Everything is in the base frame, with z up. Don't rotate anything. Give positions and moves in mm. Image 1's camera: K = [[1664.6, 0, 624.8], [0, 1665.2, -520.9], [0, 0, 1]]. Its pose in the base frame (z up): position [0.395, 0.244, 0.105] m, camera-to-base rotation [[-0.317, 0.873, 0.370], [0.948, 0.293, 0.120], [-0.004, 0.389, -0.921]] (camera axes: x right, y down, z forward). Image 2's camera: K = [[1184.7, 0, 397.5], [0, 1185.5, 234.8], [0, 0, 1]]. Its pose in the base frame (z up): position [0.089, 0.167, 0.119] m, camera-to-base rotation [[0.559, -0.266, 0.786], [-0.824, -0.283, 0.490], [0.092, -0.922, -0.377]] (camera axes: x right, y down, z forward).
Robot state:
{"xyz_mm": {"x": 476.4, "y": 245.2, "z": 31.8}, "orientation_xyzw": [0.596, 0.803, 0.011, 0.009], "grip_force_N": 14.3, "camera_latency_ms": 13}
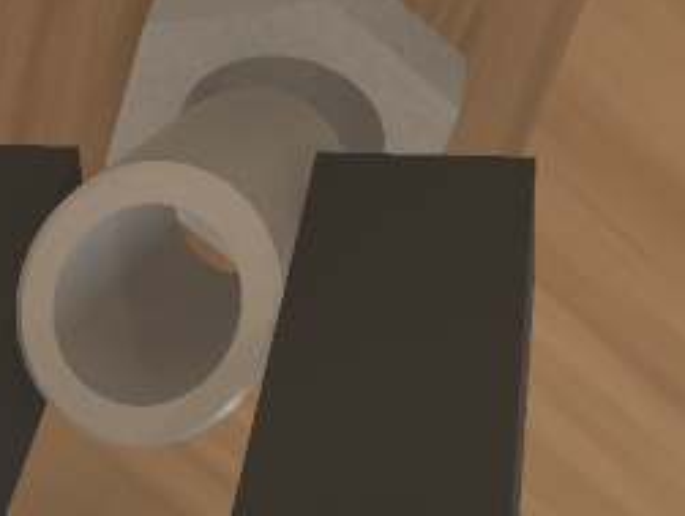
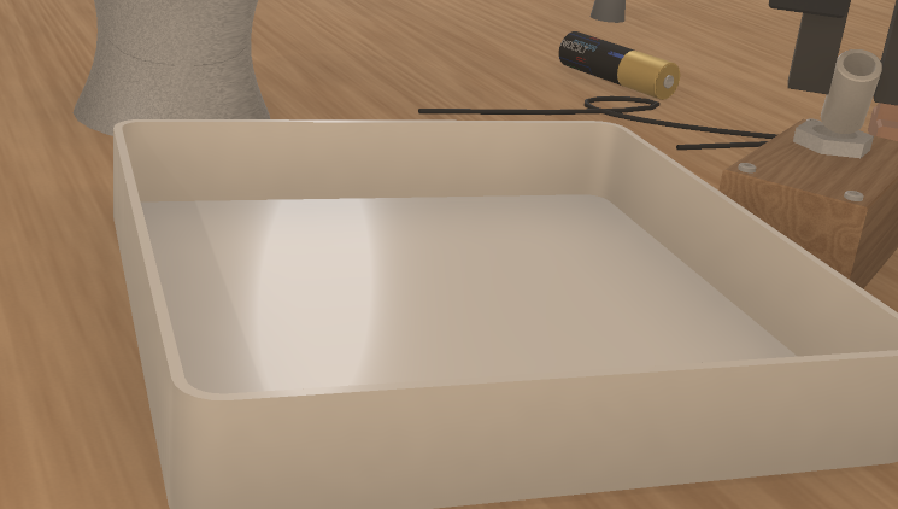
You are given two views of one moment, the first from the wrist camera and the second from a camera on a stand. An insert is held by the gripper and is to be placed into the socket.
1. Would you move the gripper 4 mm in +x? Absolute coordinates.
{"x": 480.4, "y": 245.2, "z": 31.8}
